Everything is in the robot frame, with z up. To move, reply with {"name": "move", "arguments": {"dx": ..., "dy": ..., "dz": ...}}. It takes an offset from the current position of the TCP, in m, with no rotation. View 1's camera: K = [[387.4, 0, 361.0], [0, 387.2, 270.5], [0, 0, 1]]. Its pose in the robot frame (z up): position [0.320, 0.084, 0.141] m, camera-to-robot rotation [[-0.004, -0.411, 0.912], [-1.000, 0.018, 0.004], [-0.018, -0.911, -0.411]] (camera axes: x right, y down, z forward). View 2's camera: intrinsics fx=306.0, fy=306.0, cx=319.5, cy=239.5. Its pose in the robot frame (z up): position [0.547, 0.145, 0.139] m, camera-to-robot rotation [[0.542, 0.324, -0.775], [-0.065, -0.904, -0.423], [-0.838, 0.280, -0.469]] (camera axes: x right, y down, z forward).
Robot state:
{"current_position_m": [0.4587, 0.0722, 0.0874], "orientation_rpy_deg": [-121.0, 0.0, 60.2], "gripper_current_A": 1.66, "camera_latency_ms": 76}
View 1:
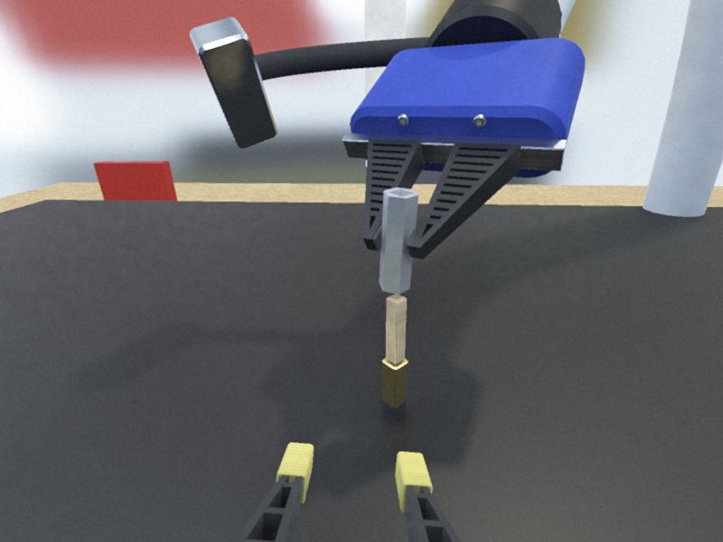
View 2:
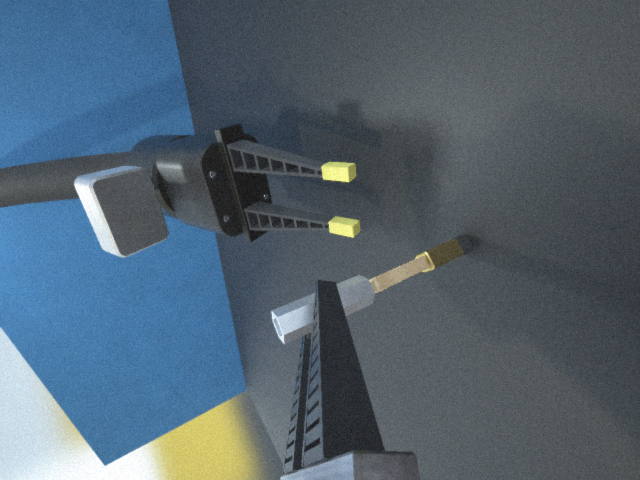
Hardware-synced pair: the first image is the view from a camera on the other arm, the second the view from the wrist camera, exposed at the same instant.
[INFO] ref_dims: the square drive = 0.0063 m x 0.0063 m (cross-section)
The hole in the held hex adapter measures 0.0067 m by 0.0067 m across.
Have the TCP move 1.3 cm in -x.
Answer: {"name": "move", "arguments": {"dx": -0.0130, "dy": 0.0000, "dz": 0.0000}}

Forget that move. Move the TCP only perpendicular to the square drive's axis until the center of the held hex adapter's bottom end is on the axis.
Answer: {"name": "move", "arguments": {"dx": -0.0009, "dy": -0.0010, "dz": 0.0000}}
